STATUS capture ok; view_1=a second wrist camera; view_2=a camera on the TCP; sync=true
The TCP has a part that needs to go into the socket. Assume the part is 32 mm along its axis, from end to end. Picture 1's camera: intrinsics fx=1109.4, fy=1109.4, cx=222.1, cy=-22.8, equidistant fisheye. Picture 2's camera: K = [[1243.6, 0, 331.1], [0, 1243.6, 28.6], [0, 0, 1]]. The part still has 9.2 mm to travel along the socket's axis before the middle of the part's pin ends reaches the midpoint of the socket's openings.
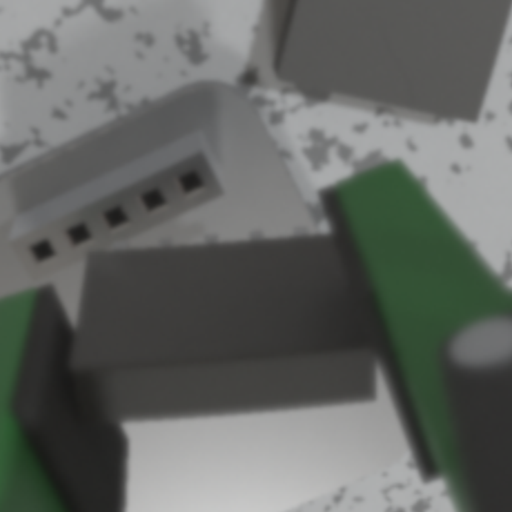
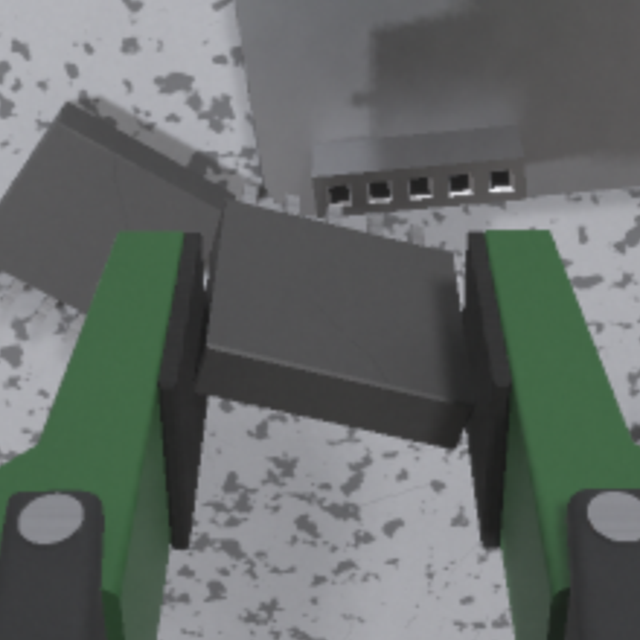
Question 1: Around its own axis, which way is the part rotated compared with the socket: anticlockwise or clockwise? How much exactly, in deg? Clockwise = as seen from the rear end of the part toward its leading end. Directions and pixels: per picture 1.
22.5° clockwise
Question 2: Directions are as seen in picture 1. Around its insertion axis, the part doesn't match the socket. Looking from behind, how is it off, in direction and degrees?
Clockwise by 22.5°
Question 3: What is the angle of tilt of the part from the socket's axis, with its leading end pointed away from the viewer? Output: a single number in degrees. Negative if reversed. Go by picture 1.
0.0
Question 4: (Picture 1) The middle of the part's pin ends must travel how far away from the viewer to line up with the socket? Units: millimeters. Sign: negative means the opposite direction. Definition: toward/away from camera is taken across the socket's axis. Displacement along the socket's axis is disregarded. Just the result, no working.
1.4
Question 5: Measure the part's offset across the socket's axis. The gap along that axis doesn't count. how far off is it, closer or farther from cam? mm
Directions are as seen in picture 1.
closer, 1.4 mm
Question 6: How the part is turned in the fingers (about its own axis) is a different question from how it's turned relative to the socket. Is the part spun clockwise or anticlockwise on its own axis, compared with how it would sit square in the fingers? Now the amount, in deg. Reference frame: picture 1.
16.5° clockwise
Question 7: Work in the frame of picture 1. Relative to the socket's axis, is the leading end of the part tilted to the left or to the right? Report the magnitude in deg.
0.0°
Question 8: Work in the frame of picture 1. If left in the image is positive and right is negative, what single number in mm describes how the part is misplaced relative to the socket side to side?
-11.2 mm
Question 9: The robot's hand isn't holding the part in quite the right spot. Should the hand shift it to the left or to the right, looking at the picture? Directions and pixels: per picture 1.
It should shift it to the left.
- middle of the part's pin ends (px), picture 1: [211, 240]
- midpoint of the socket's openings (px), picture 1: [115, 218]
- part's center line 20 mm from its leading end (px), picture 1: [219, 324]
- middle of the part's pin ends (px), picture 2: [333, 210]
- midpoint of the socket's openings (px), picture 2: [419, 188]
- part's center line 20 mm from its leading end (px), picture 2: [333, 319]
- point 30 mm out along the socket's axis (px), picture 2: [438, 346]
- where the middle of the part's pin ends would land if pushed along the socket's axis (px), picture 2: [332, 169]
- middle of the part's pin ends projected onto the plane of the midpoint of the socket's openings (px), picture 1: [208, 209]
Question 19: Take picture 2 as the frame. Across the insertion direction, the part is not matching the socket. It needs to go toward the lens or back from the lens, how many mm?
Back from the lens, 3.6 mm.
